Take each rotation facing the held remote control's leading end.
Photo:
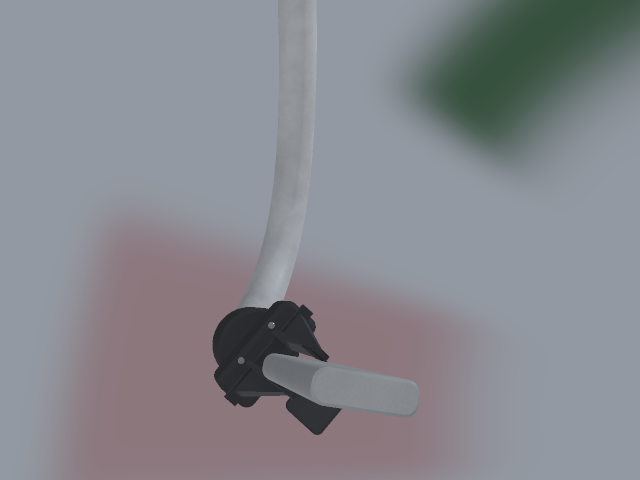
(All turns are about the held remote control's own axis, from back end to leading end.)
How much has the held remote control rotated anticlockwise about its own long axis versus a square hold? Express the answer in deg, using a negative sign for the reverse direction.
31
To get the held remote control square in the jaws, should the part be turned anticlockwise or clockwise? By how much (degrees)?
31° clockwise
